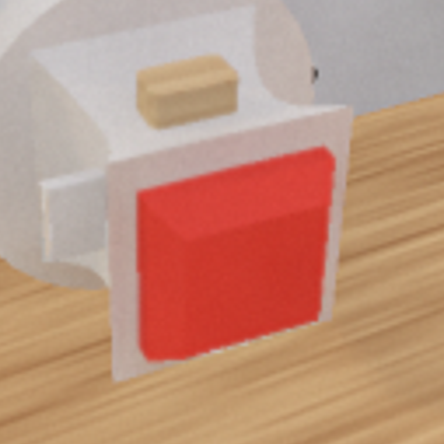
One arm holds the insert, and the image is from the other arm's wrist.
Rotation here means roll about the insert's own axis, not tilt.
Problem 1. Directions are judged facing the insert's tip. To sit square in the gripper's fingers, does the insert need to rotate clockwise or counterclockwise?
clockwise
